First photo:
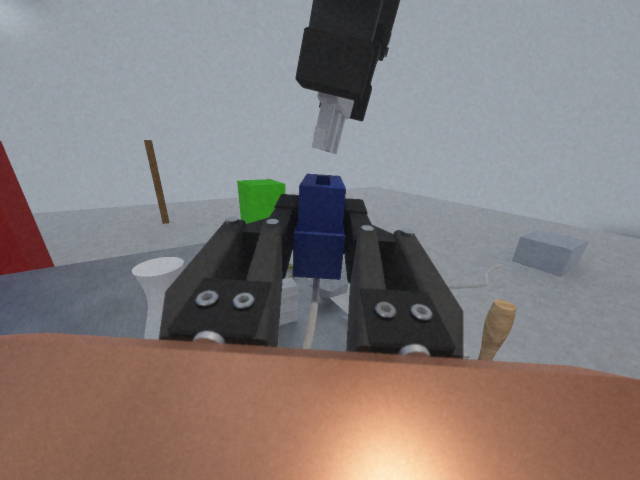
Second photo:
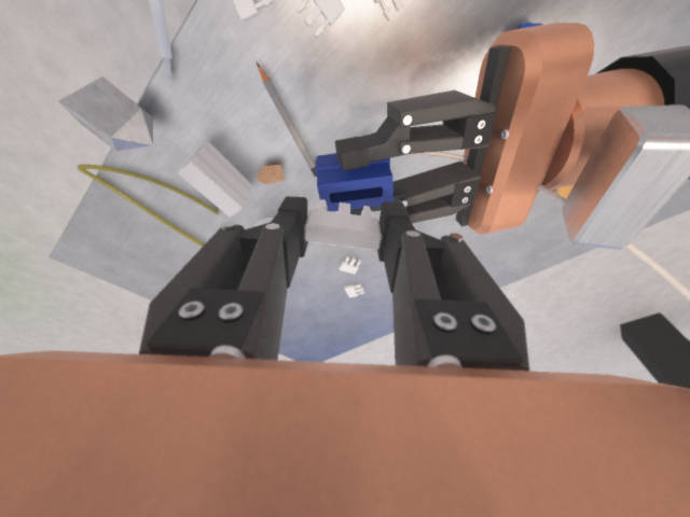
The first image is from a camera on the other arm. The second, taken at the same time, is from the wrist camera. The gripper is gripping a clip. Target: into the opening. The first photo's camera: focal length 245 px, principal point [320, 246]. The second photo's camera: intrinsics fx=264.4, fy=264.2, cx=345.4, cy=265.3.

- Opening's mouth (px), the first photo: [323, 179]
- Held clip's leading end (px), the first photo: [325, 151]
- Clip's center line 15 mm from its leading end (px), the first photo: [333, 116]
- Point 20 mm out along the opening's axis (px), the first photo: [326, 133]
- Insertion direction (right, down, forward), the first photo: [-0.06, 0.92, 0.39]
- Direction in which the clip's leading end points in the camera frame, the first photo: [-0.24, 0.91, 0.35]
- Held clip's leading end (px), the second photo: [344, 207]
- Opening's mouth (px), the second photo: [356, 195]
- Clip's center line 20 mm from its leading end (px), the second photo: [343, 223]
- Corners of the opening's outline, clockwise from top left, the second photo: [328, 193], [382, 186], [382, 196], [330, 203]
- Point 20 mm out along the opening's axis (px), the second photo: [358, 213]
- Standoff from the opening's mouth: 12.4 mm
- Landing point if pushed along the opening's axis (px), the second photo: [343, 196]
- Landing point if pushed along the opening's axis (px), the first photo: [323, 177]
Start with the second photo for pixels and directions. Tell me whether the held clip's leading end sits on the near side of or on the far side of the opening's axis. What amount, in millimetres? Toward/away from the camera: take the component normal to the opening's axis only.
0.0 mm
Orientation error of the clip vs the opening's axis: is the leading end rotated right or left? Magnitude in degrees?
Right, 2 degrees
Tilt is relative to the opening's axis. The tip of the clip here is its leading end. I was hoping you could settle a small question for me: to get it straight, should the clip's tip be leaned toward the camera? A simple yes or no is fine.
Yes
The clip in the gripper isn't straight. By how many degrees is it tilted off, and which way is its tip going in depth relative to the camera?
10°, tip away from the camera
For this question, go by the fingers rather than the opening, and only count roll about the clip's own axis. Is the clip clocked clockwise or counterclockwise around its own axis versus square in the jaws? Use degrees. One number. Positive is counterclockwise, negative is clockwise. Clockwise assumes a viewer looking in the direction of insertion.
-5
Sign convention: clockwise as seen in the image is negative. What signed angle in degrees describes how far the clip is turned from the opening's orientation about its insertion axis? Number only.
-15
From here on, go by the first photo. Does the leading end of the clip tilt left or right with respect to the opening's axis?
Left
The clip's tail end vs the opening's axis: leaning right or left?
Right
